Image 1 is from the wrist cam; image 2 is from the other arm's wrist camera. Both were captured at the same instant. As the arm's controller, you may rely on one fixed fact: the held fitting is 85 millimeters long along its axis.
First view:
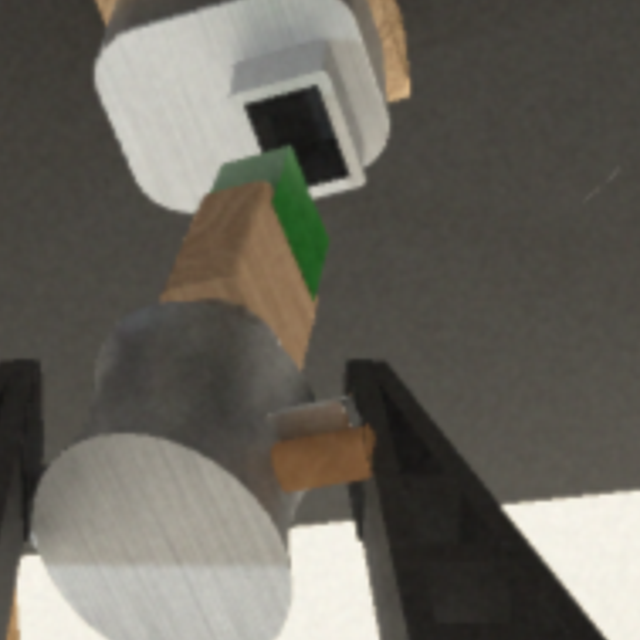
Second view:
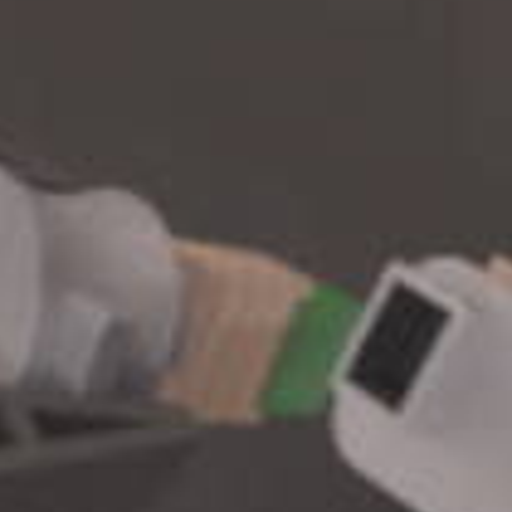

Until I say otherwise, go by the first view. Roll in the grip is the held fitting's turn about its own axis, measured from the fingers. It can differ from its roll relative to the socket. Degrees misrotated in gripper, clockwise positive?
-22.5°
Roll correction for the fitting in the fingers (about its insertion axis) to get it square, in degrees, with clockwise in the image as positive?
22.5°
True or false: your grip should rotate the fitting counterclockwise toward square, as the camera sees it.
False
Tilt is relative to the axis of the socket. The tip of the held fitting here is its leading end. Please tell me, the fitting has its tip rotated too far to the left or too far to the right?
Too far to the right.
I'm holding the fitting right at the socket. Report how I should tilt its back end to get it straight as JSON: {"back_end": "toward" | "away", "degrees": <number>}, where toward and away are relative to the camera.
{"back_end": "away", "degrees": 2.3}
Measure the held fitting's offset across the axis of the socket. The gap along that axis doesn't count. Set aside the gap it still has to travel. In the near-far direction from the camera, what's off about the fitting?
It's too near the camera.
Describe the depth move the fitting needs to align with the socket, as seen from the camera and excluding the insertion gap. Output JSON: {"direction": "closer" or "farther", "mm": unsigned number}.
{"direction": "farther", "mm": 3}
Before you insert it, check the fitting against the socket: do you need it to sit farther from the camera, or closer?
Farther
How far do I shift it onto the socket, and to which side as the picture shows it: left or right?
3 mm to the right
